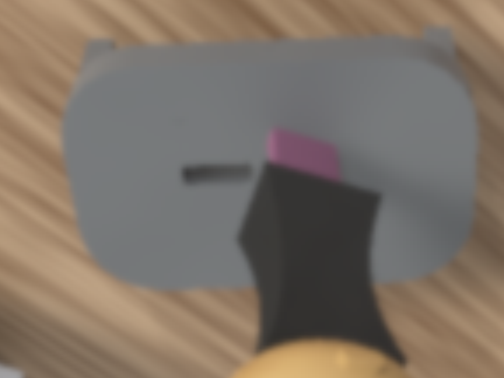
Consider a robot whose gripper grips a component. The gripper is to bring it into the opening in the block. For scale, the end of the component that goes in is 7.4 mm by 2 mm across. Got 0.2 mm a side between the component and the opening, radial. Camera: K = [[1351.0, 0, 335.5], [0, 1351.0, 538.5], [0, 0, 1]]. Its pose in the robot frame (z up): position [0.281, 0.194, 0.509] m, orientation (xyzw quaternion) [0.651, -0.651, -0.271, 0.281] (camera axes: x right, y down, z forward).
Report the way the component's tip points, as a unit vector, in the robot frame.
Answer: [0.01, 0.05, -1.00]
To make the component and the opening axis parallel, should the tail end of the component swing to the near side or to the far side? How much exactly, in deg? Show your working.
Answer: If it were straight, the component would be seen about 30° from end-on
It's seen about 30° from end-on
Its tail end leans 30 - 30 = 0°
Answer: 0°
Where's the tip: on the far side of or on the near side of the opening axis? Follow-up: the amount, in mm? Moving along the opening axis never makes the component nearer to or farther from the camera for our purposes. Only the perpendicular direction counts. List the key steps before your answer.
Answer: Tip at (302, 143), opening at (218, 174)
Gap along the axis ≈ 0.6 mm
Pushed straight in, it lands at (302, 140)
Its miss has a component of 39.8 px to the near side
Scale that way ≈ 8.27 px/mm
Offset = 39.8 / 8.27 = 4.8 mm
Answer: Near side, 4.8 mm
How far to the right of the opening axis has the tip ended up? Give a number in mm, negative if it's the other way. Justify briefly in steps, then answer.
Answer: Tip at (302, 143), opening at (218, 174)
Gap along the axis ≈ 0.6 mm
Pushed straight in, it lands at (302, 140)
Its miss has a component of 82.8 px right
Scale that way ≈ 9.24 px/mm
Offset = 82.8 / 9.24 = 9.0 mm
Answer: 9.0
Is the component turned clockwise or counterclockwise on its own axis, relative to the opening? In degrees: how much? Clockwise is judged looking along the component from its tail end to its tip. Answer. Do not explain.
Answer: Clockwise, 22°
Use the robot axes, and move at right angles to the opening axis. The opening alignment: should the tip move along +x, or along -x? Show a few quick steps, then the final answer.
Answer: Move right ≈ -9.0 mm, along [-0.08, -1.00, 0.00]
Move to the far side ≈ 4.8 mm, along [-1.00, 0.08, 0.00]
x: -9.0 × -0.08 + 4.8 × -1.0 = -4.1 mm
Answer: -x
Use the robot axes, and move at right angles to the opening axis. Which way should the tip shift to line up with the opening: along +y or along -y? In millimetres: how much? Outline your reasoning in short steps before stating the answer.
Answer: Move right ≈ -9.0 mm, along [-0.08, -1.00, 0.00]
Move to the far side ≈ 4.8 mm, along [-1.00, 0.08, 0.00]
y: -9.0 × -1.0 + 4.8 × 0.08 = 9.4 mm
Answer: +y, 9.4 mm
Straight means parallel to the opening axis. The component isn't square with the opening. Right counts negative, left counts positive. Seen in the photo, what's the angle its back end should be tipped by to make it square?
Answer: 3°
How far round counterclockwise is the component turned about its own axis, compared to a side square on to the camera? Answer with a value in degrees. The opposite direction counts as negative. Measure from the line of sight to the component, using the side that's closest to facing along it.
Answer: -23
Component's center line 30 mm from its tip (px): (316, 314)
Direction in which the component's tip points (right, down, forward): [-0.06, -0.73, 0.69]
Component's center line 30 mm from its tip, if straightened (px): (301, 312)
